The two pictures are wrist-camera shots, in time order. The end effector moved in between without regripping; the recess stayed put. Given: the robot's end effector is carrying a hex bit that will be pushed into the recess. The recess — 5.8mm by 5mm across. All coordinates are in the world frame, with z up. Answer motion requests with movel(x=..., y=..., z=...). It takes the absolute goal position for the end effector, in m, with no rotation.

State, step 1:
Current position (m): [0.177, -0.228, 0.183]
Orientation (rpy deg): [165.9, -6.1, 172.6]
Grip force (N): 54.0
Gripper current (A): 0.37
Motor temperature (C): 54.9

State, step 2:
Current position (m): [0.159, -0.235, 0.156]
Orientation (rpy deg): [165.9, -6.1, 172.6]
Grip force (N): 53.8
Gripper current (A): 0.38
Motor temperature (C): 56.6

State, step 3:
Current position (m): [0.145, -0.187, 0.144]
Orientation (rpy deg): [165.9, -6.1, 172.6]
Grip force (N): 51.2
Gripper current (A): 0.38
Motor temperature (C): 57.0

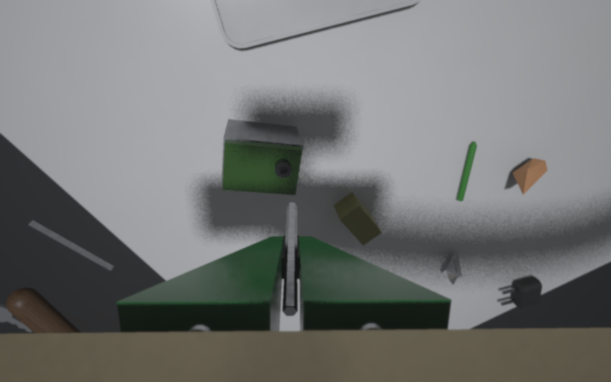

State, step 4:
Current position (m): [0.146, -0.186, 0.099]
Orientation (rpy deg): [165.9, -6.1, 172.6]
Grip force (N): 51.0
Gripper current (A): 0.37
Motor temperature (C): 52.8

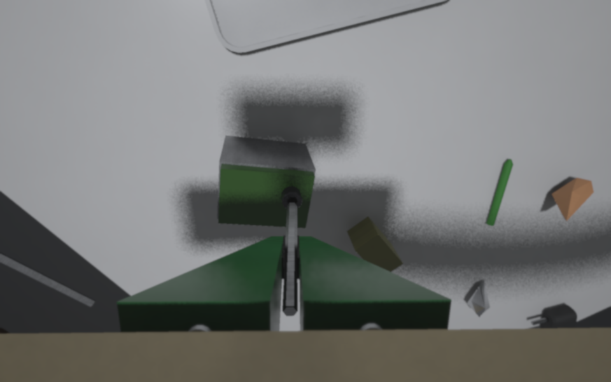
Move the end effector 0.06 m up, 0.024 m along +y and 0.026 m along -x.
movel(x=0.120, y=-0.162, z=0.159)
